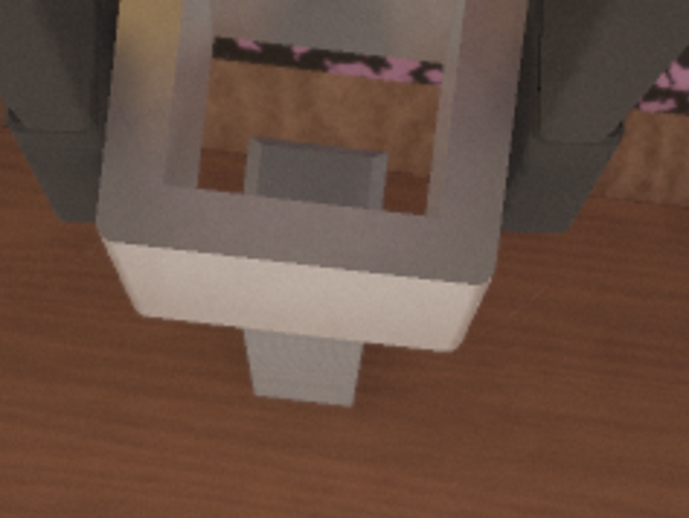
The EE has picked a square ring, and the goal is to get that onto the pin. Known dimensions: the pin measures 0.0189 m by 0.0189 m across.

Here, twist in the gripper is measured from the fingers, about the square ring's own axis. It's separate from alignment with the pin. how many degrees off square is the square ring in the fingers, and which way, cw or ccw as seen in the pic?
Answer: 5° cw
